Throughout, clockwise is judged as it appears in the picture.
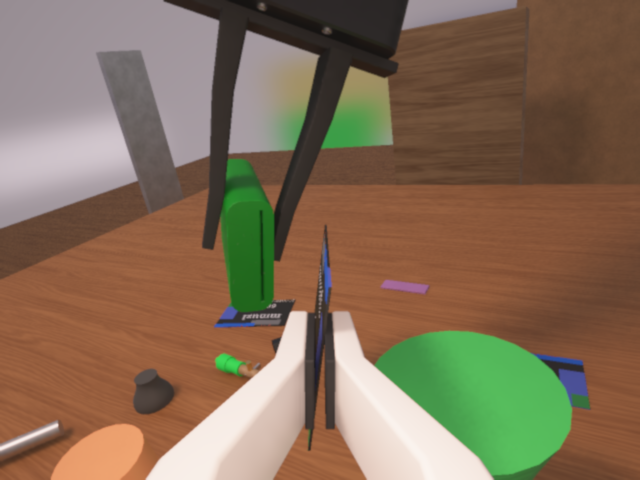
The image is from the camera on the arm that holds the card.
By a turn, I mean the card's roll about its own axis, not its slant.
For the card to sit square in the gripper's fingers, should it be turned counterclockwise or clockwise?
counterclockwise
